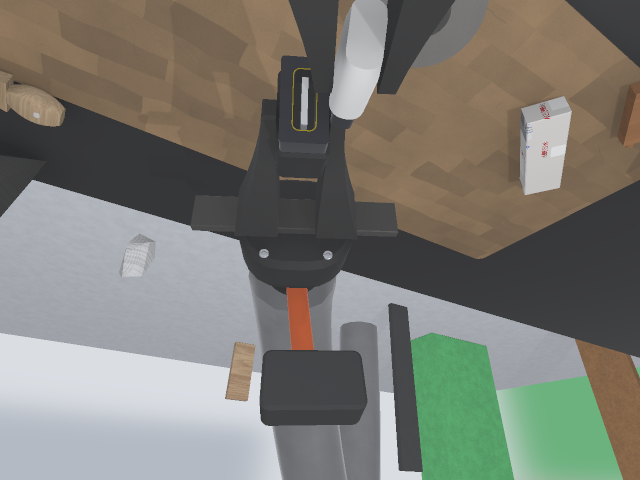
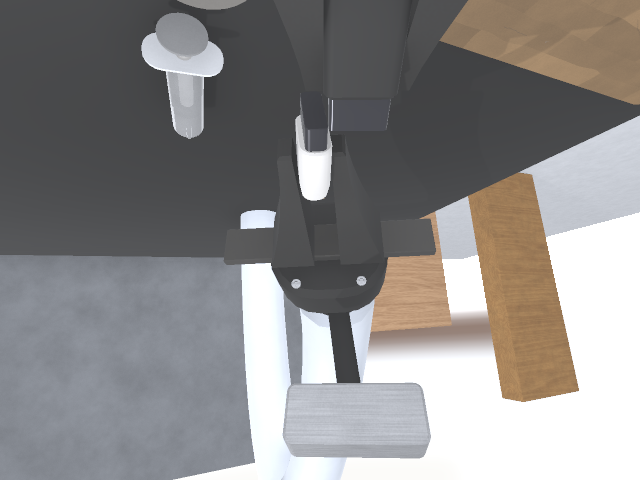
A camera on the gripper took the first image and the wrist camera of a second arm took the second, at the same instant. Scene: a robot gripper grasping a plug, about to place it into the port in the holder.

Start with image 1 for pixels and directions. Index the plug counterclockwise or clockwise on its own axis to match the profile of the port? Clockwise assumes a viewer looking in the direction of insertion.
Counterclockwise
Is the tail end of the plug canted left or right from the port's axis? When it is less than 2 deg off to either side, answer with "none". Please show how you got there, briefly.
Leading end at x=344, y=99
30 mm back along its center line: x=365, y=38
If it were straight, that would be at x=361, y=43
The difference has a component of 2.4 px right
At about 3.83 px/mm, that's 2.4 / 3.83 = 0.6 mm
Its tail end leans asin(0.6 / 30) = 1° that way, so its leading end points left
Answer: none
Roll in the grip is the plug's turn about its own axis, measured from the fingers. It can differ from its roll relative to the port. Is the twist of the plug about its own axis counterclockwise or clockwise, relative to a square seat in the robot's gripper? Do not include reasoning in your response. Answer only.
Clockwise
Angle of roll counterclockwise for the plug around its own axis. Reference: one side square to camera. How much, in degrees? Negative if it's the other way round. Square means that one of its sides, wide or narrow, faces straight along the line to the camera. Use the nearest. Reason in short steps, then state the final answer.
Across its leading end, its midline runs from x=333, y=97 to x=354, y=101
Square to the camera, that would run from x=333, y=95 to x=354, y=103
So it's rolled about 10° counterclockwise
Answer: 10
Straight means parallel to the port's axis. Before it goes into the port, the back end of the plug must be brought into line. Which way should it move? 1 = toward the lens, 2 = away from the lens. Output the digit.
1
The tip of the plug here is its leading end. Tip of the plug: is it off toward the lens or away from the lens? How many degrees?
Toward the lens, 3°
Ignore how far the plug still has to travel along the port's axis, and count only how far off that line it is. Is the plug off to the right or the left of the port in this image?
The right
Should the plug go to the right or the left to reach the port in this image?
The left
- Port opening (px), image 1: x=304, y=99
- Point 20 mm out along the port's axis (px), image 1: x=308, y=65
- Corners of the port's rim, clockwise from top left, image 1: x=294, y=68, x=316, y=70, x=315, y=130, x=292, y=129
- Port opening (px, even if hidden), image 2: x=354, y=103
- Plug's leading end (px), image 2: x=313, y=109
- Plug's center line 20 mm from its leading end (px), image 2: x=313, y=157
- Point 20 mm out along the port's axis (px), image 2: x=351, y=154
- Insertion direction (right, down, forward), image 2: [-0.01, -0.64, -0.76]
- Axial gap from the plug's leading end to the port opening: 1.9 mm
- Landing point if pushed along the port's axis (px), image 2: x=313, y=103
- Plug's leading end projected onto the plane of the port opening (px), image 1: x=343, y=102
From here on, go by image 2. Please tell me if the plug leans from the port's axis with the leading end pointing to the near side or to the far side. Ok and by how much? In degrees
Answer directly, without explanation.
3 deg to the near side
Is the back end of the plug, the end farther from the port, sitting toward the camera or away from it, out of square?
Away from it
